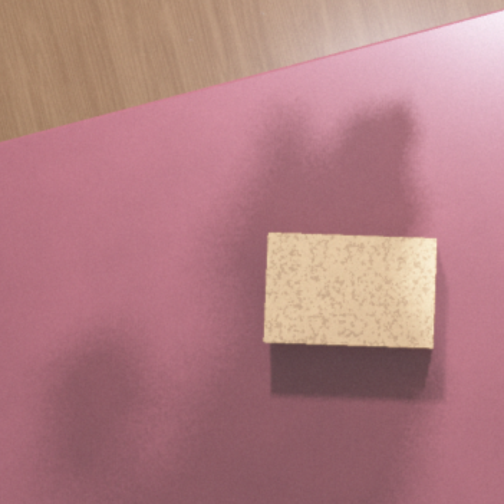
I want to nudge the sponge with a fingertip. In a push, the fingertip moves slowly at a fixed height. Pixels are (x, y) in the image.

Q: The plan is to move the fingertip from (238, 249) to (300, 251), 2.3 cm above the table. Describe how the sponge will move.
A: It slides, and turns clockwise by about 10° (seen from above).
